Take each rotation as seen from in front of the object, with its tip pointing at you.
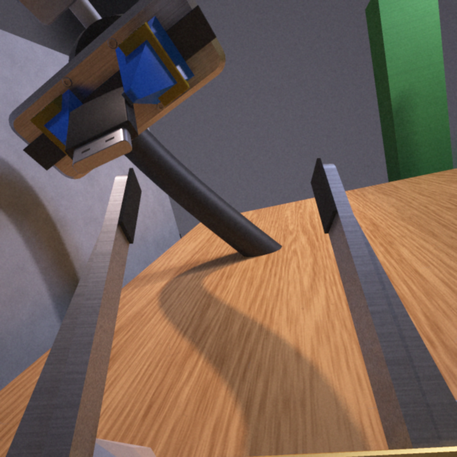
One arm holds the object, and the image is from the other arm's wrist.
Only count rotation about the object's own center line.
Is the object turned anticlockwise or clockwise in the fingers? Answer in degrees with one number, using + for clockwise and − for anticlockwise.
12.0
